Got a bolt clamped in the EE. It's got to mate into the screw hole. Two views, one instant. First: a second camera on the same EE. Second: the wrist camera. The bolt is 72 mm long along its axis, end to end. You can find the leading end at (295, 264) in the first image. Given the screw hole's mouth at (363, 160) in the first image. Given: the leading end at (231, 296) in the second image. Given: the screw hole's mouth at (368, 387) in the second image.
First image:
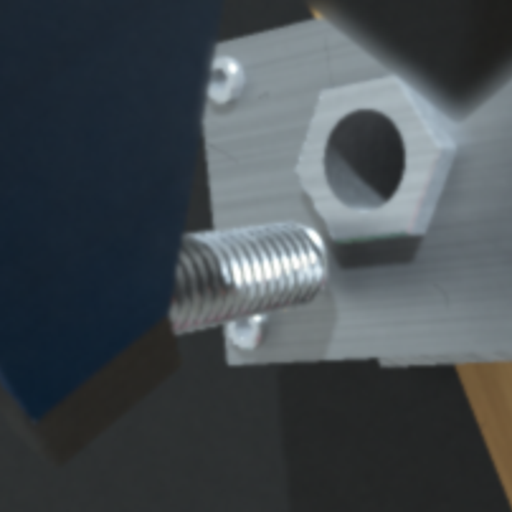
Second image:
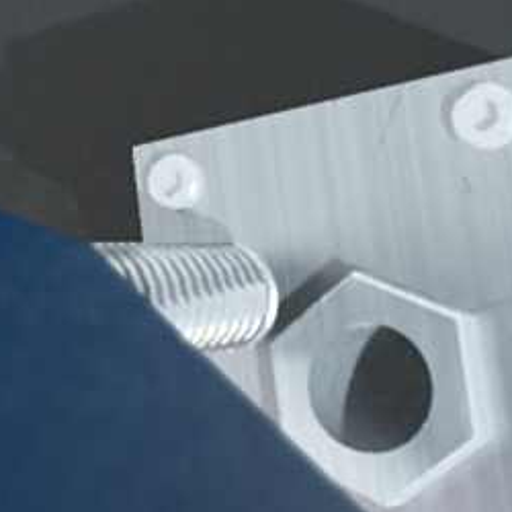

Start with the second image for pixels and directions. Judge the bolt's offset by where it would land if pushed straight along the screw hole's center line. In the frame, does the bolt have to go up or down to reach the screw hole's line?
It has to go down in the frame.
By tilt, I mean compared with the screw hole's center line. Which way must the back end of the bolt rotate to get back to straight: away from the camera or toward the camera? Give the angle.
Toward the camera, 3°
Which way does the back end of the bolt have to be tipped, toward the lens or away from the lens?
Toward the lens
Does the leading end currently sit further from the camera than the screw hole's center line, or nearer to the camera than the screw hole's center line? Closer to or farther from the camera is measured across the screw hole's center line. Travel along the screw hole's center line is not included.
Further
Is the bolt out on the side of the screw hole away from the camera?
Yes
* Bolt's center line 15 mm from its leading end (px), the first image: (229, 275)
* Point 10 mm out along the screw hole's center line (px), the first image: (318, 158)
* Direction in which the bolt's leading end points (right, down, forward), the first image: [0.54, -0.22, 0.82]
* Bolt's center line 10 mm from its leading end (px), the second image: (181, 299)
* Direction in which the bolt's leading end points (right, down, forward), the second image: [0.68, 0.02, 0.73]
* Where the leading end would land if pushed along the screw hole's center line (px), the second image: (242, 297)
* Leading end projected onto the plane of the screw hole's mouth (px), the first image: (306, 263)
